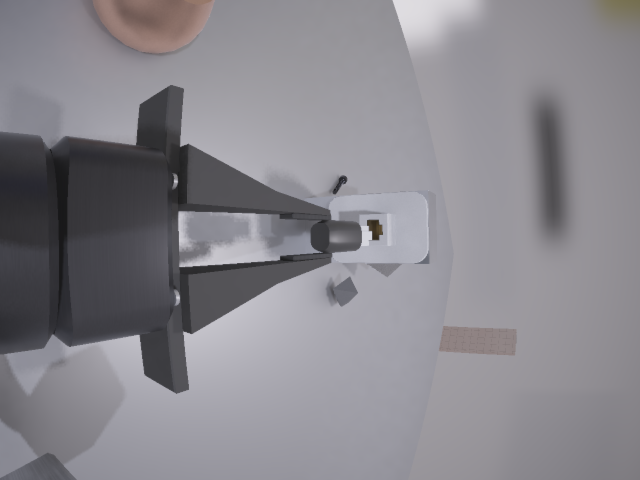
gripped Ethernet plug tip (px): (364, 236)
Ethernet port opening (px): (373, 230)
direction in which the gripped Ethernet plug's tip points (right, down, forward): [0.58, -0.02, 0.81]
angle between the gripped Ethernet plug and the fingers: 0°
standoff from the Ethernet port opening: 13.1 mm
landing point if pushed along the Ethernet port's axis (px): (371, 235)
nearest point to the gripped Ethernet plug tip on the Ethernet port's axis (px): (365, 229)
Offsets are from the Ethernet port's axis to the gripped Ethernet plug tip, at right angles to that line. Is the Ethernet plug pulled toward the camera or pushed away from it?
pushed
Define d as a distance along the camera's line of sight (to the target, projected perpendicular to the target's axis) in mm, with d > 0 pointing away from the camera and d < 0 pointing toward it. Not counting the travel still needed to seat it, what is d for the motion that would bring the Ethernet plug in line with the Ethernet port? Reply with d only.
-1.1
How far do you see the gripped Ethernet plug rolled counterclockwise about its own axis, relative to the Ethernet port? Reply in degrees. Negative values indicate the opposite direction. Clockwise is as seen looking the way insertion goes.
0
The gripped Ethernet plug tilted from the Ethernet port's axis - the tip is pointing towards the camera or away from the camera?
towards
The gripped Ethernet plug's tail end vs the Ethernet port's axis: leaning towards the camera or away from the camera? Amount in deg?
away, 6°
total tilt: 6°
